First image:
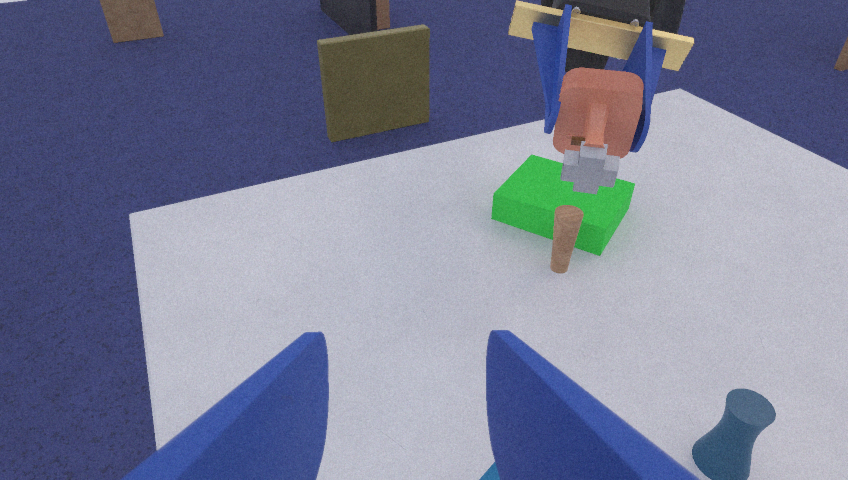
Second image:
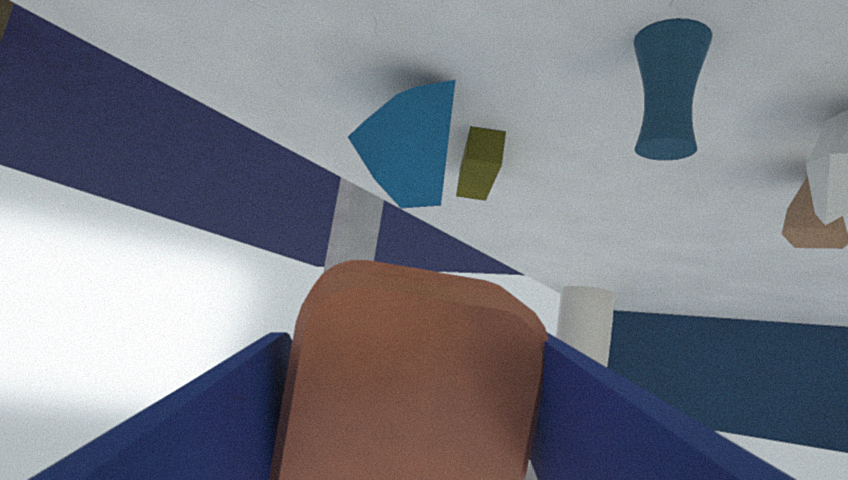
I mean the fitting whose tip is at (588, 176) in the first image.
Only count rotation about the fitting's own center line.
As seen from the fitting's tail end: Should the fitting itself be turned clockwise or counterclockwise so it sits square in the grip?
Counterclockwise

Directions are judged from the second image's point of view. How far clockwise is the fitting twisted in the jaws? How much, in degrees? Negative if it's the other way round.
11

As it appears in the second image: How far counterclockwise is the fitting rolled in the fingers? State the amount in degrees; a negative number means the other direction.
-11

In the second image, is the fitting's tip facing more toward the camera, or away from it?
Away
